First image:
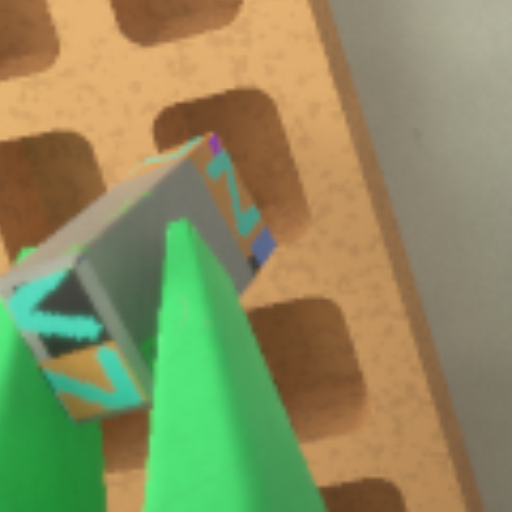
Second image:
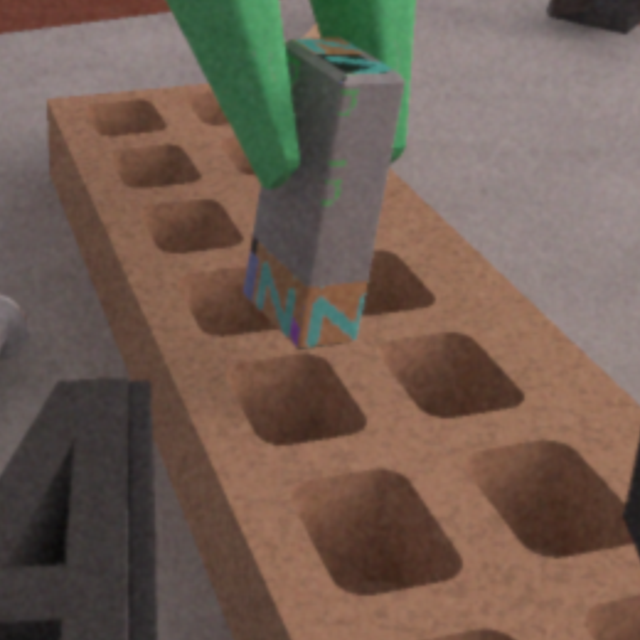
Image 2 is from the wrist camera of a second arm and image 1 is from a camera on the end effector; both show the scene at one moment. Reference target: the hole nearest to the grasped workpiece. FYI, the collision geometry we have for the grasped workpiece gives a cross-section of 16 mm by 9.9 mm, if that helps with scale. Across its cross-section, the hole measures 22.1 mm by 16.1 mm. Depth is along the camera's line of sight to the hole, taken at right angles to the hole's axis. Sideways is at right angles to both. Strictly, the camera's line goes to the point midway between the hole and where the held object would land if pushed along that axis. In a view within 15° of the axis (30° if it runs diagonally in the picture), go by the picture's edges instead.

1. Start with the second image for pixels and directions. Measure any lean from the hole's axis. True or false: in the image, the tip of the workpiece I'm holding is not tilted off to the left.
False
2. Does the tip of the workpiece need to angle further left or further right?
Further right
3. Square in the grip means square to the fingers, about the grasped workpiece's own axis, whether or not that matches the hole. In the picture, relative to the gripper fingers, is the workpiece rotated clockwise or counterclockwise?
It's rotated counterclockwise.
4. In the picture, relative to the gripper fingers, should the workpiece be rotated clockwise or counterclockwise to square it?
It should be rotated clockwise.
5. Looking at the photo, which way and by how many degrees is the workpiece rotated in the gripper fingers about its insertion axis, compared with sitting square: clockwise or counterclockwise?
counterclockwise, 11.1°
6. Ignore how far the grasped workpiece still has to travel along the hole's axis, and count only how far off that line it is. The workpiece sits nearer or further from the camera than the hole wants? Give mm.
Nearer, 1.0 mm.
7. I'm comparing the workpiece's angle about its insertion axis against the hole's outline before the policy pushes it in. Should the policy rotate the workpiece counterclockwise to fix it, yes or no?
No.
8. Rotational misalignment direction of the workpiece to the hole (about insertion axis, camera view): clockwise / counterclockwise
counterclockwise
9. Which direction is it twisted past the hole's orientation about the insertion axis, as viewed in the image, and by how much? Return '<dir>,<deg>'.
counterclockwise,11.2
